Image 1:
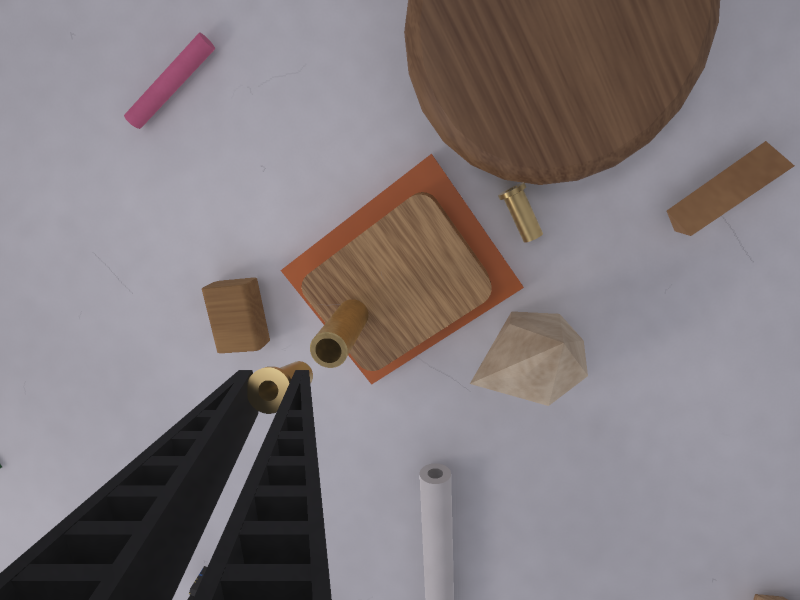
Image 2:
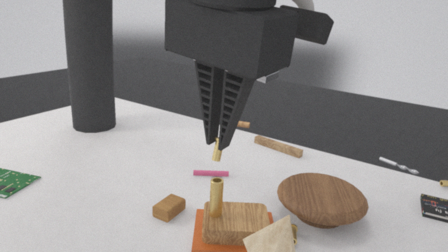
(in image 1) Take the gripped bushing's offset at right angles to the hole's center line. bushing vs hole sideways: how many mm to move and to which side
3.3 mm, right
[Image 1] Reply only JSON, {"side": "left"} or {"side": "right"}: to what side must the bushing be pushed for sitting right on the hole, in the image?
{"side": "right"}
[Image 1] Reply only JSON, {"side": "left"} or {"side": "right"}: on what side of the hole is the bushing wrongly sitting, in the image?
{"side": "left"}
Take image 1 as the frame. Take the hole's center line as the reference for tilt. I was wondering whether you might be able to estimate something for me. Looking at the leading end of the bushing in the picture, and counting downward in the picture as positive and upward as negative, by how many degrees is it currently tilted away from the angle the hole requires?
+17°
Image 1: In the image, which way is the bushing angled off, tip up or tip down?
Tip down
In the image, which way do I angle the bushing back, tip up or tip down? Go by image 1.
Tip up
